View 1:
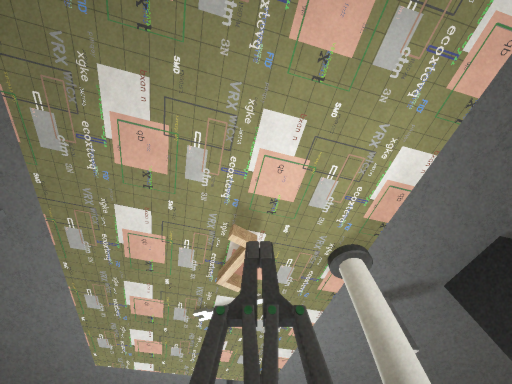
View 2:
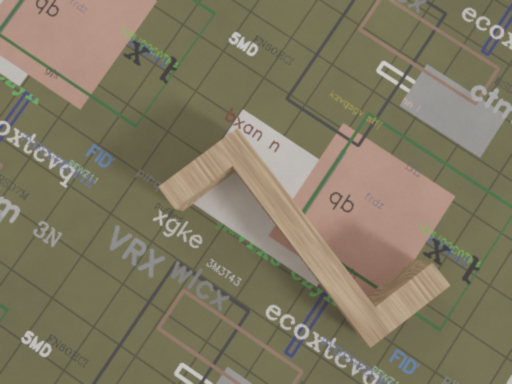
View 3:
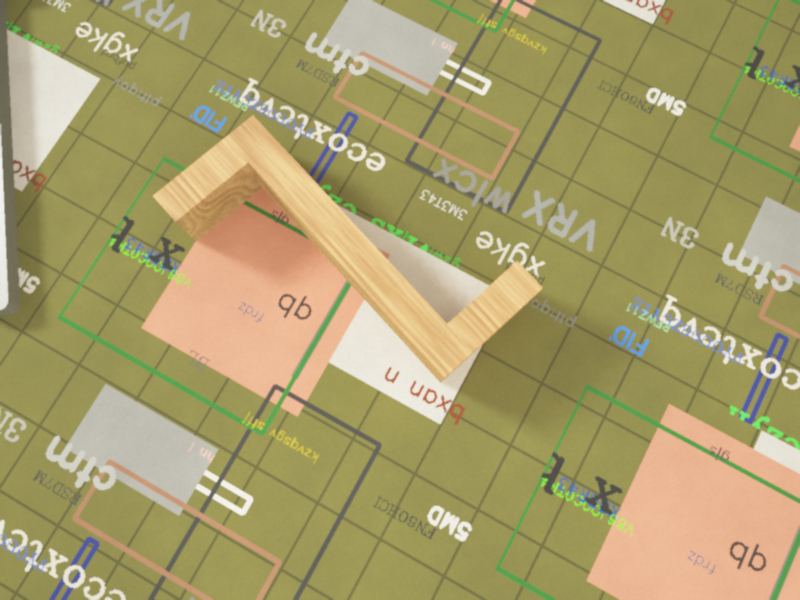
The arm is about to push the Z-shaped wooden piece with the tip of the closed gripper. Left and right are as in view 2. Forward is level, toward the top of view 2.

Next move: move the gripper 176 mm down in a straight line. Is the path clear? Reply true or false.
true
